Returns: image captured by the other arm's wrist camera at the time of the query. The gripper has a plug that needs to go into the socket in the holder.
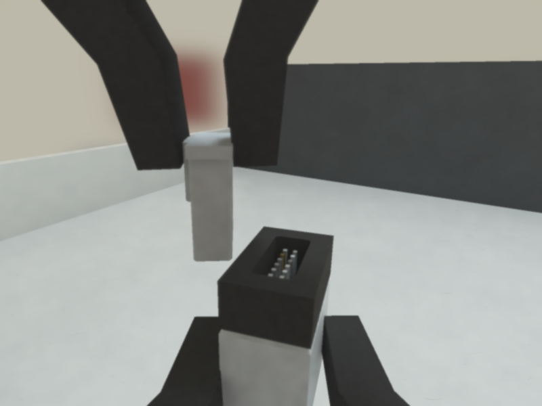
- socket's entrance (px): (283, 254)
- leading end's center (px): (215, 243)
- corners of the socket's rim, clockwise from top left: (276, 235), (311, 240), (293, 280), (250, 272)
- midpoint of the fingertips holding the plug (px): (211, 156)
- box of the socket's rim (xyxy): [250, 235, 311, 280]
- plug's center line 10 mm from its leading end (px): (214, 192)
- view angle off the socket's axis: 63°
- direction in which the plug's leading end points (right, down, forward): [-0.03, 0.95, 0.31]
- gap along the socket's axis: 0.4 mm
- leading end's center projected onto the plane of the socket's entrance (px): (215, 245)
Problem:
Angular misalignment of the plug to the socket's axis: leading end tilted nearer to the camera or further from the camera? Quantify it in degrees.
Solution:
0°
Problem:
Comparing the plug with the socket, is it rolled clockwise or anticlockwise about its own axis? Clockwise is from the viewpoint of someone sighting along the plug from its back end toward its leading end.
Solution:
anticlockwise
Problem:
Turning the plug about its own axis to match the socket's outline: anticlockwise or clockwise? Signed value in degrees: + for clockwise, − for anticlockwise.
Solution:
22
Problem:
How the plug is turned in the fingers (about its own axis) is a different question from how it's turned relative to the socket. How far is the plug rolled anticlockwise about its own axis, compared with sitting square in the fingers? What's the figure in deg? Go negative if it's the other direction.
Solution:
6
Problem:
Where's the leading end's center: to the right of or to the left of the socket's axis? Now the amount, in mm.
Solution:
12.6 mm left
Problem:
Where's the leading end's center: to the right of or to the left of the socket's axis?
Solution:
left
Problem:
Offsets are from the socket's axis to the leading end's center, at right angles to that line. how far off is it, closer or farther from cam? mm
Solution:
farther, 4.3 mm
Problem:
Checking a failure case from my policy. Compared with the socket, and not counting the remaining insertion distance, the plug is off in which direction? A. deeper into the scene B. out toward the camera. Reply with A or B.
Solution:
A
